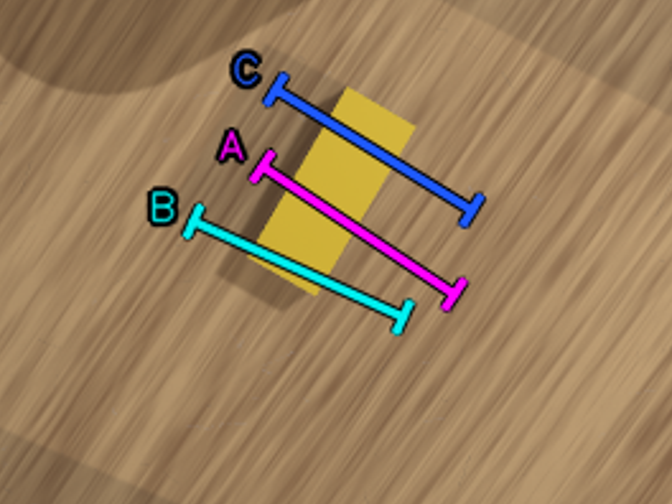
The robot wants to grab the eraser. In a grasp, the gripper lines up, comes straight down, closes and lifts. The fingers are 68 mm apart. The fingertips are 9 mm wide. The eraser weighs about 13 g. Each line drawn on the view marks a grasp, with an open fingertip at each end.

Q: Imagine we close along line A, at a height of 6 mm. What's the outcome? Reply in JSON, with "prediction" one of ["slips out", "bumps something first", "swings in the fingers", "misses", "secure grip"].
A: {"prediction": "secure grip"}
